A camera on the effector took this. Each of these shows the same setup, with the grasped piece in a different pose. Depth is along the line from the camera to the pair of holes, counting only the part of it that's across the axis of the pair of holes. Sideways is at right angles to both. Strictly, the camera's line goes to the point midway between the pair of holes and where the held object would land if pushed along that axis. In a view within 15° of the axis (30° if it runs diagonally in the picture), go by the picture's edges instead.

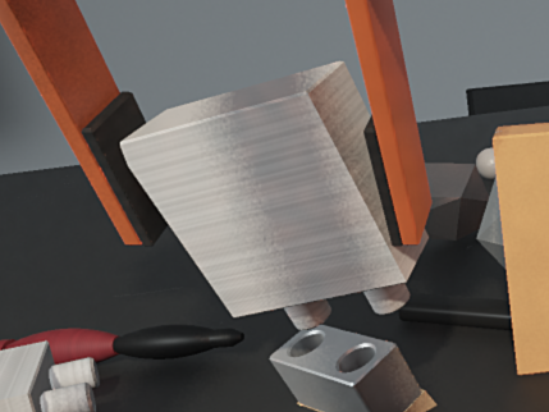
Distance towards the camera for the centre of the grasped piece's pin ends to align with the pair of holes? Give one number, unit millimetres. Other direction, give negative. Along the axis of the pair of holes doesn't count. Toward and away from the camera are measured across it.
-9.2
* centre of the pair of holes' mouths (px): (330, 350)

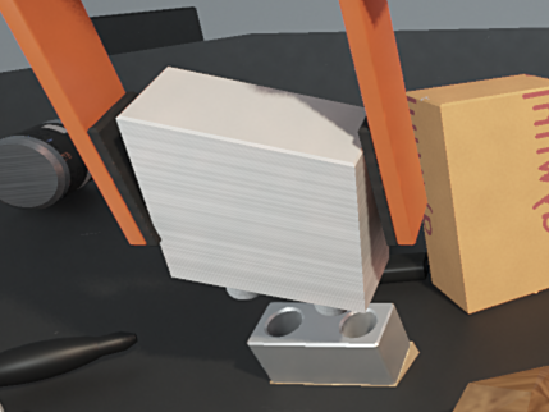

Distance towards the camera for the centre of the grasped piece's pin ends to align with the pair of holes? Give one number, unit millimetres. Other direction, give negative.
-3.3
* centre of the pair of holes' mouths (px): (321, 322)

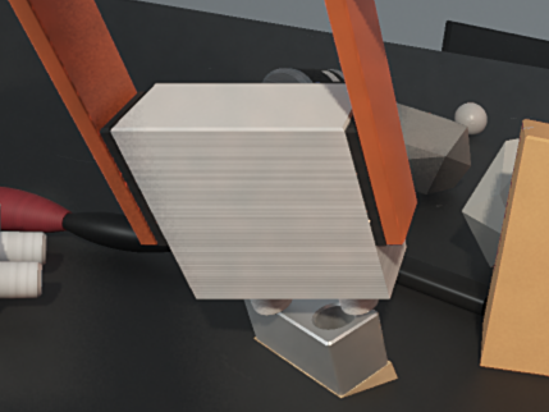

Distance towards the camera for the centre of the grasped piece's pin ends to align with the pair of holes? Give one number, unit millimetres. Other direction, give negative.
-4.4
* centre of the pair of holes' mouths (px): (307, 299)

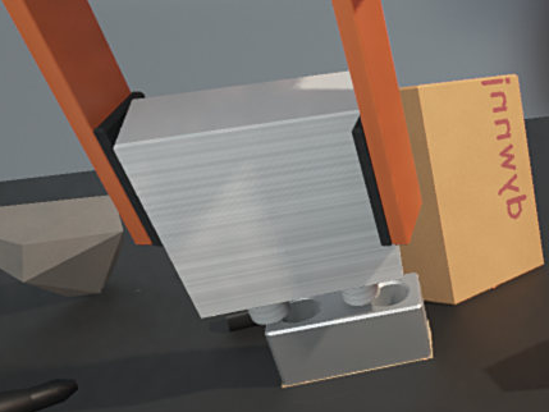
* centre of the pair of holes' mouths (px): (344, 301)
